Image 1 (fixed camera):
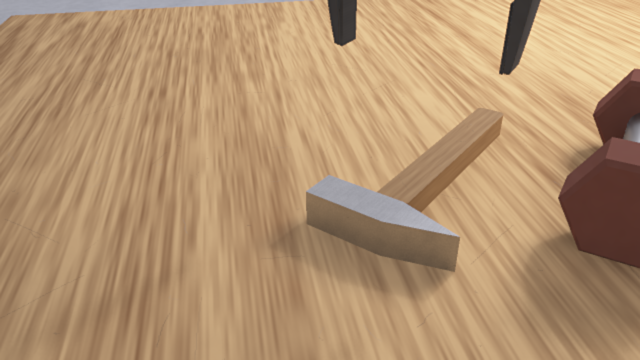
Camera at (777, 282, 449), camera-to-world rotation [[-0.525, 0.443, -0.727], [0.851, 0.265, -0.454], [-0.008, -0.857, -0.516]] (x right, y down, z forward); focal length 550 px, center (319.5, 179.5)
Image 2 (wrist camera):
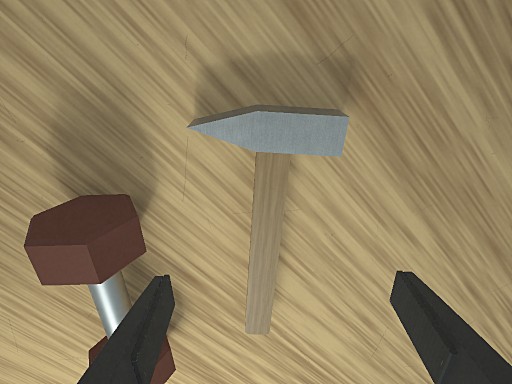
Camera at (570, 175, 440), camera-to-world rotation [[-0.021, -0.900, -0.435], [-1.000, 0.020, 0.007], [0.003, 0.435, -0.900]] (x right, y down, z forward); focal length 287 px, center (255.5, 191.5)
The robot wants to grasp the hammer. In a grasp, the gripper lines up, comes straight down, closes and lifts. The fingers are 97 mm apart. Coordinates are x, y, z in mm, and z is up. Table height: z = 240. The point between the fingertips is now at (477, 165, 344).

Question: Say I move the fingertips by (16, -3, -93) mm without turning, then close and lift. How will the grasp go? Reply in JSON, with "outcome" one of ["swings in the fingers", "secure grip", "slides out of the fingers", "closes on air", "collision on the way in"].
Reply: {"outcome": "secure grip"}
